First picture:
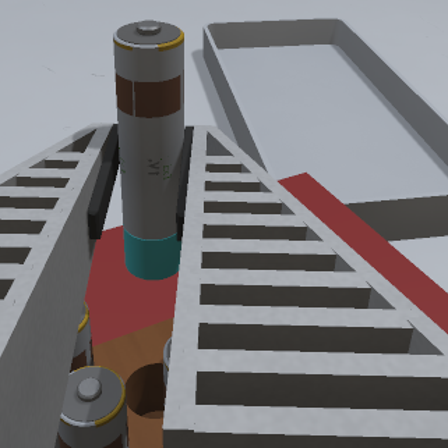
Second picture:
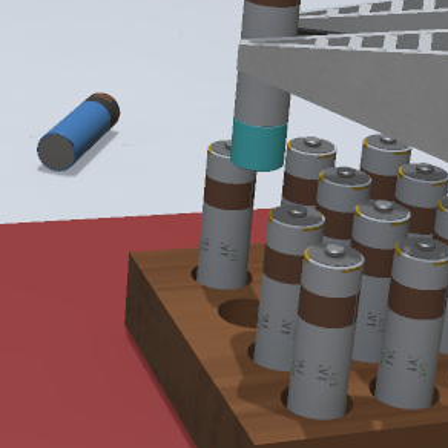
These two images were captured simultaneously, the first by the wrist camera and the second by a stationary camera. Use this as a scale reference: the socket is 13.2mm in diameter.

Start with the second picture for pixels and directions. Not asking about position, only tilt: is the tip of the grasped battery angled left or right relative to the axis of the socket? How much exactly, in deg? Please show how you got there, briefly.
Tip at (256, 163)
30 mm back along its center line: (271, 12)
If it were straight, that would be at (271, 12)
The difference has a component of 0.1 px left
At about 5.37 px/mm, that's 0.1 / 5.37 = 0.0 mm
Its top leans asin(0.0 / 30) = 0° that way
So: 0°
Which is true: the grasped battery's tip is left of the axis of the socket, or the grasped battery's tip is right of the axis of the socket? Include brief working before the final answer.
Tip at (256, 163), socket at (250, 312)
Gap along the axis ≈ 32.0 mm
Pushed straight in, it lands at (242, 311)
Its miss has a component of 8.0 px left
Scale that way ≈ 4.97 px/mm
Offset = 8.0 / 4.97 = 1.6 mm
So: Left
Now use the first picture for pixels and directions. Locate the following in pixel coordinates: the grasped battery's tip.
(154, 261)
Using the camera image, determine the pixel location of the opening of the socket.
(156, 389)
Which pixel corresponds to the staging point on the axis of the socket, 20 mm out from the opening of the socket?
(154, 317)
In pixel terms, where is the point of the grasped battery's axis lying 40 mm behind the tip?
(149, 57)
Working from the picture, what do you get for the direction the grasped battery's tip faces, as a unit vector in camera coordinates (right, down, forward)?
[-0.02, 0.88, 0.47]
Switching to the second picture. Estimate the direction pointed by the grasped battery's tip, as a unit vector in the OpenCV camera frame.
[-0.09, 0.93, 0.35]
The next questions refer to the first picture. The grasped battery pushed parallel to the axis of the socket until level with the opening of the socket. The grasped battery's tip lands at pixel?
(158, 383)
